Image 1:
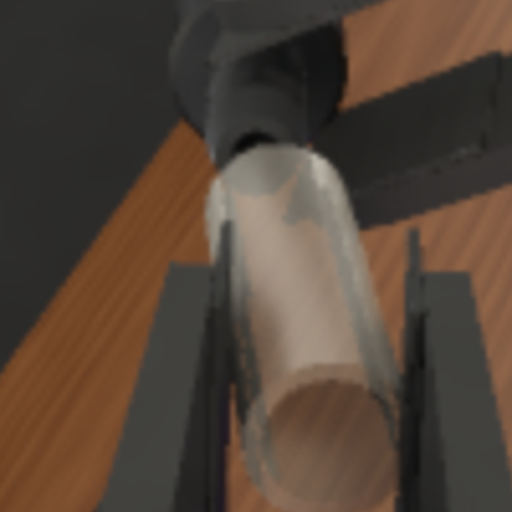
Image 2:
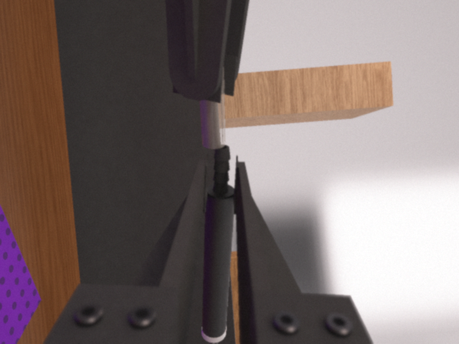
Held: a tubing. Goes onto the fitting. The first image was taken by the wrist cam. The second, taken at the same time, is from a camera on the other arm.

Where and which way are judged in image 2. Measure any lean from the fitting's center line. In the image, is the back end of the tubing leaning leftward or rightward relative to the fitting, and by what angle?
Leftward, 4°

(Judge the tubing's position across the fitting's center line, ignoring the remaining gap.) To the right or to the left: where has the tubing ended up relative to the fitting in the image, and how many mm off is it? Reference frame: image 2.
To the left, 4 mm

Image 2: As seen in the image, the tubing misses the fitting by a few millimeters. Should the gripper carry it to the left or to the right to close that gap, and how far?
To the right, 4 mm

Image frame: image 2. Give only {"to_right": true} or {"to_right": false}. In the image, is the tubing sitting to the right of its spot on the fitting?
{"to_right": false}

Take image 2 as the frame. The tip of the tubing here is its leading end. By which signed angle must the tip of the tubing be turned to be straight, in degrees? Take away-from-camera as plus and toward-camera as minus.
-3°
